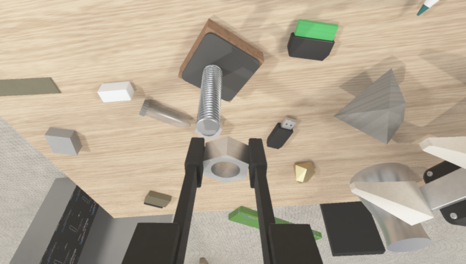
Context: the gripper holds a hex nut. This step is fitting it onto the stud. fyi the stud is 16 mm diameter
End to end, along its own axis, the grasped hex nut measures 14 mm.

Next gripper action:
Swing the hex nut's rear end 2° to the right, pivoting on its leading end. Shift the hex nut 12.9 mm to the left and 0.7 mm toward the viewer. Then guide it straight on.
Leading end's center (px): x=226, y=151
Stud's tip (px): x=207, y=127
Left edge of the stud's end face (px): x=196, y=126
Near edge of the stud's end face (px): x=207, y=119
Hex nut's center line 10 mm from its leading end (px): x=225, y=164
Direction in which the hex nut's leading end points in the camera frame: [0.04, -0.75, 0.66]
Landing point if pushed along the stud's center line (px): x=227, y=129
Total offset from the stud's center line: 12.9 mm
